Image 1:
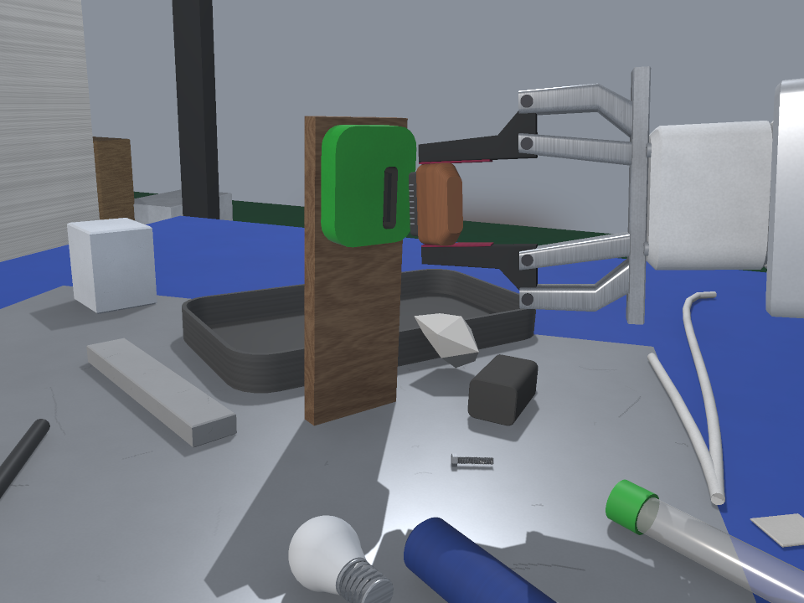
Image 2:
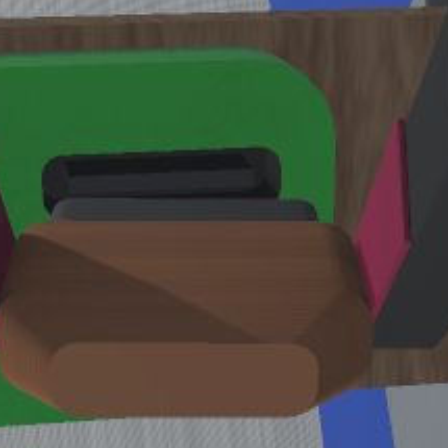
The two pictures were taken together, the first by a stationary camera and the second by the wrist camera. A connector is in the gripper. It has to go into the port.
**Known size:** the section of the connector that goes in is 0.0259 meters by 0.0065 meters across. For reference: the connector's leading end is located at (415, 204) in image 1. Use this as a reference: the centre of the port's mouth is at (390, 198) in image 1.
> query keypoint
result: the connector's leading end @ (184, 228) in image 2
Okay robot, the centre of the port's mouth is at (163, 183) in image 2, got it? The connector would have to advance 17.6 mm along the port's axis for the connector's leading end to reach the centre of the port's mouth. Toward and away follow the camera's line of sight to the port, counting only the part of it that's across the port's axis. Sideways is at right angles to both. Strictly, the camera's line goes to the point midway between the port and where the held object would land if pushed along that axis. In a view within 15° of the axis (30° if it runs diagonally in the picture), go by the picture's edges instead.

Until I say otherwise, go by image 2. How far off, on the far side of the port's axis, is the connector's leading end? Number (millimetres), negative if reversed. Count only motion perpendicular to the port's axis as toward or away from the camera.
+0.2

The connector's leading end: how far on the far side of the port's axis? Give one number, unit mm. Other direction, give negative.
+0.2

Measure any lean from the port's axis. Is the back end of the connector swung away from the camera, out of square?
Yes

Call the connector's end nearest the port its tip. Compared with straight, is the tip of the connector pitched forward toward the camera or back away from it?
The tip is pitched forward toward the camera.

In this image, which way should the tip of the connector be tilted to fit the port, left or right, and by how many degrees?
Left, 11 degrees

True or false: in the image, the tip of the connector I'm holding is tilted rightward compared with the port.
True
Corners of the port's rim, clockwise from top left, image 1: (384, 166), (398, 166), (395, 228), (382, 229)
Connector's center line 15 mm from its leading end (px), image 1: (435, 204)
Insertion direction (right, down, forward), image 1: [-0.62, -0.25, 0.74]
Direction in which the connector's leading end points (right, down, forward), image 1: [-0.49, -0.13, 0.86]
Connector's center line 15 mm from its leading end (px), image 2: (184, 299)
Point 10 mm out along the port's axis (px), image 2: (174, 205)
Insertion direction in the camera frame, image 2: [-0.15, -0.31, 0.94]
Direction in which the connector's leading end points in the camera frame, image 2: [-0.01, -0.46, 0.89]
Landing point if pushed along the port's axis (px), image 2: (163, 185)
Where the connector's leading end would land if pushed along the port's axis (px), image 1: (389, 198)

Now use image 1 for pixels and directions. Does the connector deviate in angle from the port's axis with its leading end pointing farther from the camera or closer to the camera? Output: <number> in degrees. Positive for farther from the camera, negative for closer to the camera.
+11
